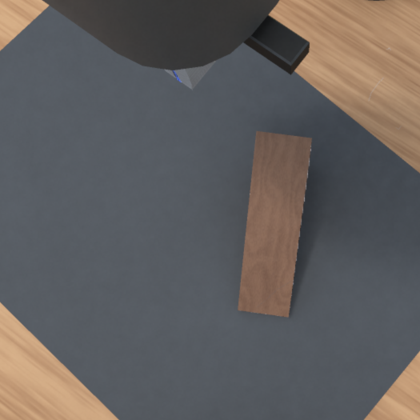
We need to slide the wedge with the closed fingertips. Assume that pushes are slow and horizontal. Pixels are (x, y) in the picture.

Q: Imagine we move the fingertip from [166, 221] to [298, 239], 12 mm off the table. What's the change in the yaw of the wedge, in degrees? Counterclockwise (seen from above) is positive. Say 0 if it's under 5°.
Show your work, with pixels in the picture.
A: In the picture, it goes mostly right.
The center of mass is at [277, 208].
The push's line passes below the center of mass.
Pushing right, below the center of mass, turns it counterclockwise.
Answer: 51
